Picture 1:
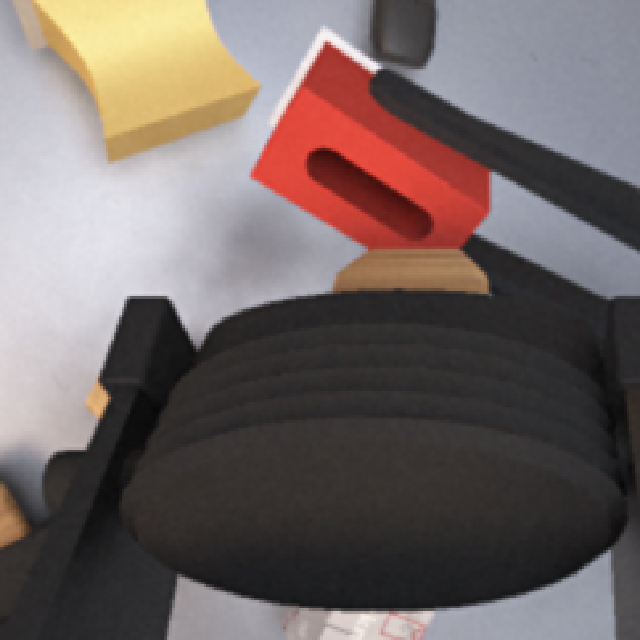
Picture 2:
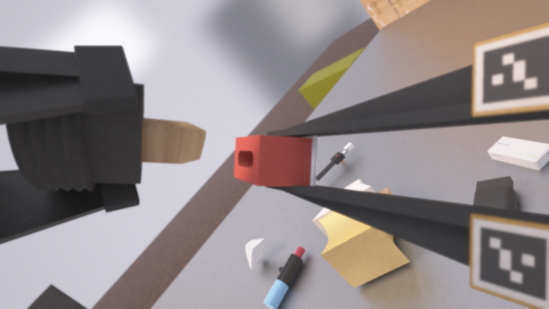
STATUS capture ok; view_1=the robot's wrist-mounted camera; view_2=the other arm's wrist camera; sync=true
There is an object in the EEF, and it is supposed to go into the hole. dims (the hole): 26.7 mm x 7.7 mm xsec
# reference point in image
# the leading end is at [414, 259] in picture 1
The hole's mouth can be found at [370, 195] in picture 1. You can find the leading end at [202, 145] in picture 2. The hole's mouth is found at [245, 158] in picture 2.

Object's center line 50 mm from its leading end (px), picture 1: [384, 471]
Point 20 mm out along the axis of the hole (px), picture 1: [356, 251]
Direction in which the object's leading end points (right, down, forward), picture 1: [-0.01, -0.65, 0.76]
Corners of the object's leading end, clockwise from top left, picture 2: [205, 128], [206, 136], [199, 161], [199, 153]
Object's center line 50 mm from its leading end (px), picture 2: [63, 135]
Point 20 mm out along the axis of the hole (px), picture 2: [201, 157]
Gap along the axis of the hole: 21 mm
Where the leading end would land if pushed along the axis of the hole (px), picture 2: [250, 147]
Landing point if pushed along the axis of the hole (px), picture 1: [424, 200]

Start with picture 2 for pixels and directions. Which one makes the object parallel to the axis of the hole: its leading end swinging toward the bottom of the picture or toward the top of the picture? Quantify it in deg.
Up, 1°

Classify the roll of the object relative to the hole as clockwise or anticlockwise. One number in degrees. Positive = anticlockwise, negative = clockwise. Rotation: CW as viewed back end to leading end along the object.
+37

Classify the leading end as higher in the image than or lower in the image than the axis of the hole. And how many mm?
Higher, 5 mm

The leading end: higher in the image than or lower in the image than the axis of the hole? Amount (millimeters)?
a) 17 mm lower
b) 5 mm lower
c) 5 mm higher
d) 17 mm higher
c

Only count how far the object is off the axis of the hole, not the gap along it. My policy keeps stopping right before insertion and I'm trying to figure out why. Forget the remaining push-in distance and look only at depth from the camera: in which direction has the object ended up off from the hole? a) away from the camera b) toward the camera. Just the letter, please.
b
